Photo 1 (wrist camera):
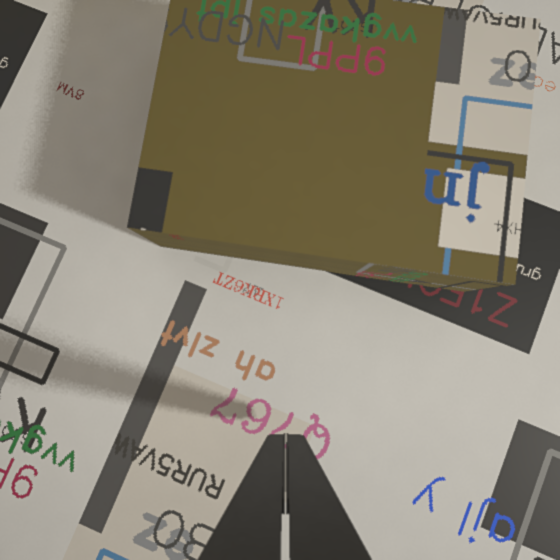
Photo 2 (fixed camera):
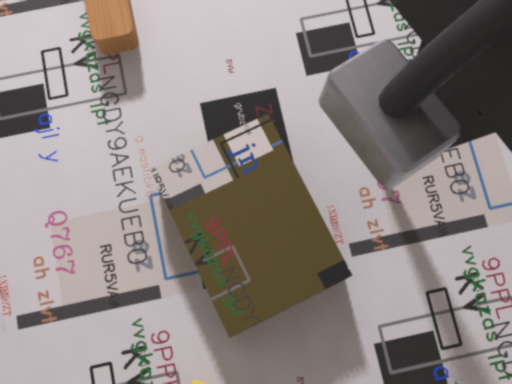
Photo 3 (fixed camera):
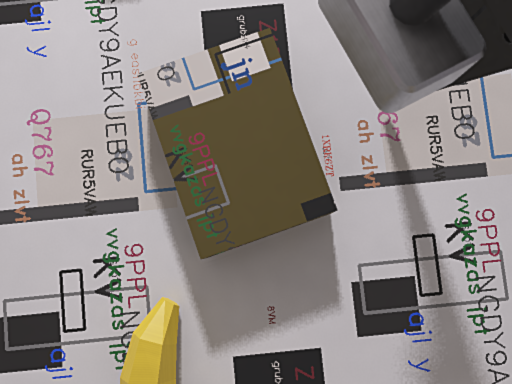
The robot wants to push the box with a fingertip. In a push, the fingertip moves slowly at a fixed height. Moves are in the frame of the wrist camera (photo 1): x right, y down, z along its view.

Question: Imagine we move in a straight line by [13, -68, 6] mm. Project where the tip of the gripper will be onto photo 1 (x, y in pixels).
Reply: [324, 223]

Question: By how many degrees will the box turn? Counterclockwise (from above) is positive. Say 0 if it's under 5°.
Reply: 0
